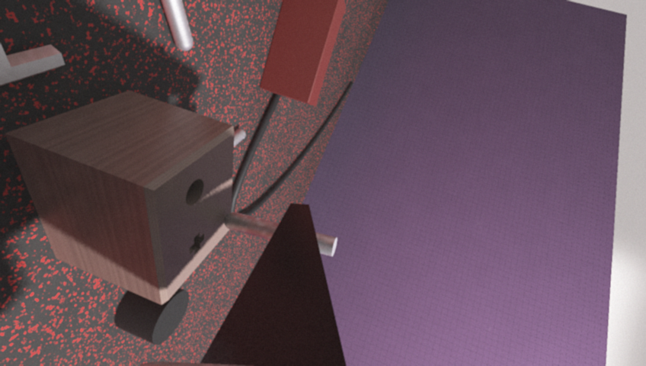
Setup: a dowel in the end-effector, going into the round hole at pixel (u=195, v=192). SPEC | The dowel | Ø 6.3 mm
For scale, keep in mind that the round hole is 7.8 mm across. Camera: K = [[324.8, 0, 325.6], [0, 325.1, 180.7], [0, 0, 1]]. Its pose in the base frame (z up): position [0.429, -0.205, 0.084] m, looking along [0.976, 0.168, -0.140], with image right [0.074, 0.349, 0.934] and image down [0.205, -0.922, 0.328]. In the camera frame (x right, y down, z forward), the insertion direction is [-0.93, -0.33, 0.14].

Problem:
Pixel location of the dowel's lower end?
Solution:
(225, 219)

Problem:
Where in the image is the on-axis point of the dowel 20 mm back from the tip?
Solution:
(278, 232)

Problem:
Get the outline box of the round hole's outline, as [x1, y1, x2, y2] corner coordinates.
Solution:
[185, 178, 203, 205]

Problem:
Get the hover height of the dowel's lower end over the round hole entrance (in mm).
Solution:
0.2 mm

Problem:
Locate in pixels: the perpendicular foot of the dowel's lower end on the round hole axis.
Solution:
(195, 192)

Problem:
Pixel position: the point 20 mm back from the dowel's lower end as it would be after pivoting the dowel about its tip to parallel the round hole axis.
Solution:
(277, 239)

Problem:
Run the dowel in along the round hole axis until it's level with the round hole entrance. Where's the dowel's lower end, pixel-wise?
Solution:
(225, 218)

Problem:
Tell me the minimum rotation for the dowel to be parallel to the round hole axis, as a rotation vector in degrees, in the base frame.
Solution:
[6, 5, 0]

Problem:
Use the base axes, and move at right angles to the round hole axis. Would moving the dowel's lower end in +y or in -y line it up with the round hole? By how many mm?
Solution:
+y, 5.1 mm

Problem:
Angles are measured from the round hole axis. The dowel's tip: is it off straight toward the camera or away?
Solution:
Away, by 6°.

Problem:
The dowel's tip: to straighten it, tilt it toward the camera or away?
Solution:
Toward, by 6°.

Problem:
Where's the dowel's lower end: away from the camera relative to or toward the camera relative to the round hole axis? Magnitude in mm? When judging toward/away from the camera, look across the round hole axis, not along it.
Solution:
Away, 27.4 mm

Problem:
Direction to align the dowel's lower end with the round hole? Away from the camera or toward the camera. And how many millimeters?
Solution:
Toward, 27.4 mm

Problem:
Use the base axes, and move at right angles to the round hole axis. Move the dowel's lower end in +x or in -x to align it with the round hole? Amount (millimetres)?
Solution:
-x, 27.2 mm

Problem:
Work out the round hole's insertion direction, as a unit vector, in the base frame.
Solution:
[0.00, 0.00, -1.00]

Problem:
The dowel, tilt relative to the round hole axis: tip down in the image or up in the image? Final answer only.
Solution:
Down

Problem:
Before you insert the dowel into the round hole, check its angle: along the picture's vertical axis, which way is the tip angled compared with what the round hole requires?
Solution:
Down

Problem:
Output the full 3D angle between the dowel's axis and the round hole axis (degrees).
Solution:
8°
